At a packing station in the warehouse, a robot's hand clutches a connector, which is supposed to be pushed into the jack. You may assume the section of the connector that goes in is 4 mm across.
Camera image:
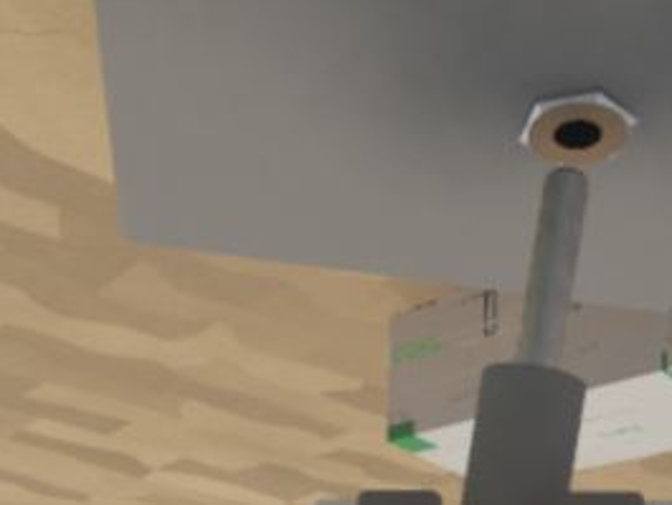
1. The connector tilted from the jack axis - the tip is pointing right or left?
right
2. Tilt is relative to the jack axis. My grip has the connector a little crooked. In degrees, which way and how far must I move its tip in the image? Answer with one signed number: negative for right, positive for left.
9°
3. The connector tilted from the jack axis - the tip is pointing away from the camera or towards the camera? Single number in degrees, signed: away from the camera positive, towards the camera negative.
-7
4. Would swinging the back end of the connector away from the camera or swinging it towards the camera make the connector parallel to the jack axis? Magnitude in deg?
towards, 7°
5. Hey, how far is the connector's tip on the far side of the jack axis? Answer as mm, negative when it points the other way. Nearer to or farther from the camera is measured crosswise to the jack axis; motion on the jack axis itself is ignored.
-2.8
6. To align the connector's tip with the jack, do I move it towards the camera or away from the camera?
away
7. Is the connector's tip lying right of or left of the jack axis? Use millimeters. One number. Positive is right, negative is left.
-0.8
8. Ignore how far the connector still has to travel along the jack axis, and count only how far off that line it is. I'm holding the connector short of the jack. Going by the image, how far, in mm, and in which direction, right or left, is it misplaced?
0.8 mm, left
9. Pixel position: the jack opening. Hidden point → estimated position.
[577, 134]
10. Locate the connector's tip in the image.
[568, 174]
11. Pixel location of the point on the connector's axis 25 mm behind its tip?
[521, 459]
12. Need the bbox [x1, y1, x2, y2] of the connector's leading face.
[552, 166, 584, 182]
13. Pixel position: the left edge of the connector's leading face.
[552, 172]
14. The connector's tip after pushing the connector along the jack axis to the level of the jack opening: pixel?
[568, 115]
